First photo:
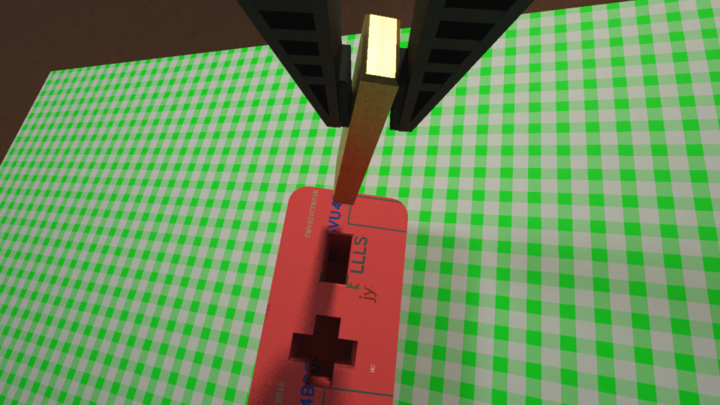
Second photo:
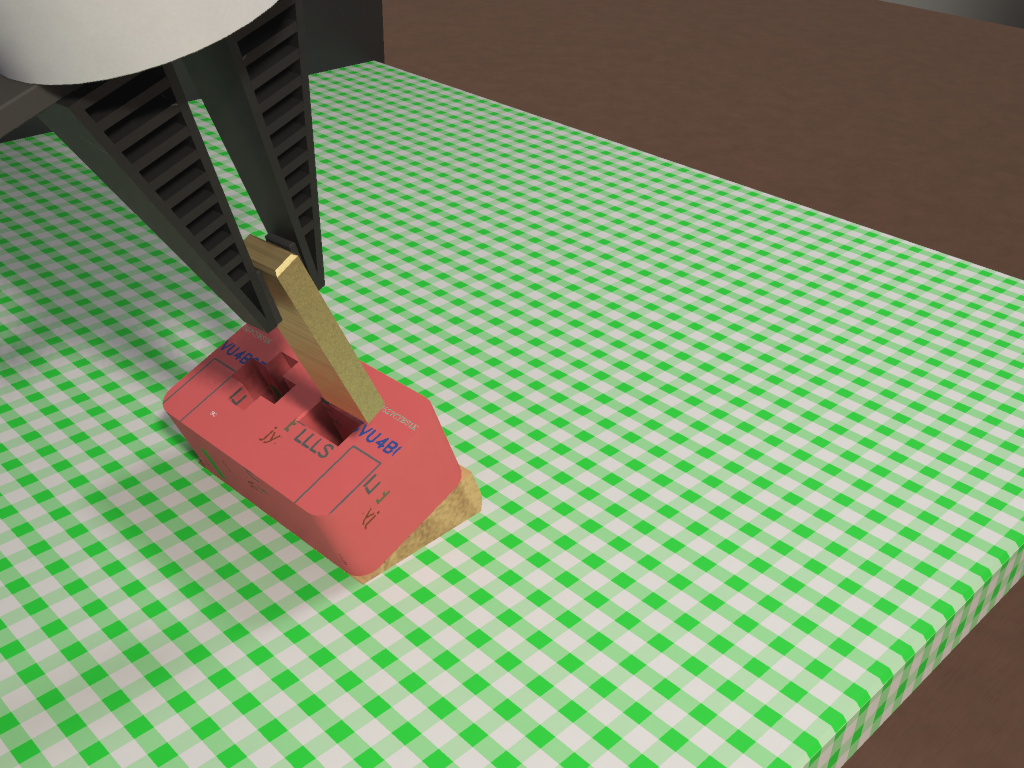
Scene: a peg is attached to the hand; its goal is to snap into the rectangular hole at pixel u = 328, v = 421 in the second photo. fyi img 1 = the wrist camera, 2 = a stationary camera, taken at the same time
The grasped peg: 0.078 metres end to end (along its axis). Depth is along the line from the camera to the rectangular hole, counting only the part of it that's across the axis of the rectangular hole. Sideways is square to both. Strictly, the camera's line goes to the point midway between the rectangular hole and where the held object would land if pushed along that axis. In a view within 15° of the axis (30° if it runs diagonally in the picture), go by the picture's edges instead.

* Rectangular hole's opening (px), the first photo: (337,258)
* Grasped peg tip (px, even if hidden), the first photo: (344,183)
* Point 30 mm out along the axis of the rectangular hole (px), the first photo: (337,245)
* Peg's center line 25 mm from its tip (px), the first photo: (352,154)
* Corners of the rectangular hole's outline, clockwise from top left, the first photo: (328,232), (352,235), (346,284), (320,281)
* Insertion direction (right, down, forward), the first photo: [-0.07, 0.32, 0.94]
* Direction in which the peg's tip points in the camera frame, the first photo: [-0.15, 0.37, 0.92]
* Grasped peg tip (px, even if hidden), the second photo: (356,404)
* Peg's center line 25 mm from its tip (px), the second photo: (329,360)
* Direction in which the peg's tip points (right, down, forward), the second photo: [0.24, 0.58, 0.78]
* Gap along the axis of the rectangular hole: 26.0 mm
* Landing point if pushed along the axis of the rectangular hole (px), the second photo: (380,450)
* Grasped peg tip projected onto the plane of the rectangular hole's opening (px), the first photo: (343,202)
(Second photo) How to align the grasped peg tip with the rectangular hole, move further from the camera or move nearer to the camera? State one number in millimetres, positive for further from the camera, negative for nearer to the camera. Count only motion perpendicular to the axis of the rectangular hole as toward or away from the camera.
26.2
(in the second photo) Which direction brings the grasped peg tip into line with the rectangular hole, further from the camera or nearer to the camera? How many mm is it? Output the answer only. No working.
26.2 mm further
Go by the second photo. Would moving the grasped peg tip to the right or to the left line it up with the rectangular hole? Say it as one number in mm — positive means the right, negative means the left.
-11.5
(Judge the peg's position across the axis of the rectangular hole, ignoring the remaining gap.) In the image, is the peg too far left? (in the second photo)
No
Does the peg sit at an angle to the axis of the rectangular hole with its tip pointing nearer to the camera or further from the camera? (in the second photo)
Further
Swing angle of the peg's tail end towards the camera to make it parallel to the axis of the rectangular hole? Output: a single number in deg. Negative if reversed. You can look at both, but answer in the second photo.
-5
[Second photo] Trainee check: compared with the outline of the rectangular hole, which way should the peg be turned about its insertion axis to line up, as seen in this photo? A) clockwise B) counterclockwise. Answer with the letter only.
A
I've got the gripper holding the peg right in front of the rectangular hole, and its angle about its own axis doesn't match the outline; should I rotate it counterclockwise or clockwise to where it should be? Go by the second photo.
Rotate it 3° clockwise.
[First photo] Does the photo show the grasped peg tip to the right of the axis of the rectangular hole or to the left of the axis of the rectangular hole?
Right
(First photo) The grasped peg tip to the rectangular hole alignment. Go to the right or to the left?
Left
